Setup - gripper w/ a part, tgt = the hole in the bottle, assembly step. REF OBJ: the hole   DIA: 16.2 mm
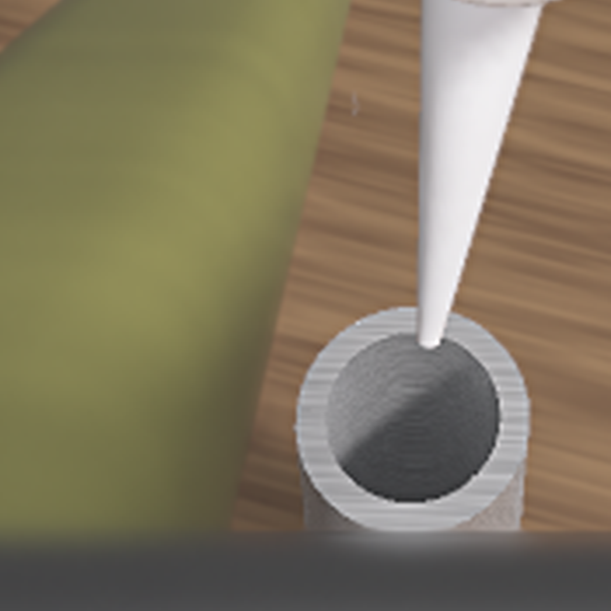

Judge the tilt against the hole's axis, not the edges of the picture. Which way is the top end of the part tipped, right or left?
It's tipped right.

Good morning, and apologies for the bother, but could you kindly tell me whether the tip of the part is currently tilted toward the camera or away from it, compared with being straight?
Toward

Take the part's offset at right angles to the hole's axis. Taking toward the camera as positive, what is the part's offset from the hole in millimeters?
1 mm

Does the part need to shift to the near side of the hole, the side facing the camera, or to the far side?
far
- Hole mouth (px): [413, 414]
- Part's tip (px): [428, 338]
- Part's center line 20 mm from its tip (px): [456, 156]
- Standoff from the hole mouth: 16 mm
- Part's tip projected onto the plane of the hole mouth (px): [427, 427]
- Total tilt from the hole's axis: 15°
